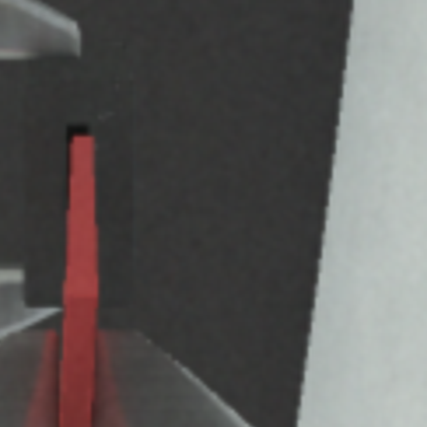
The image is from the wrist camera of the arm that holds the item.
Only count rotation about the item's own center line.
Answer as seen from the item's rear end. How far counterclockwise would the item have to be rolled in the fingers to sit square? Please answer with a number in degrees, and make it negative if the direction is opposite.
2.8
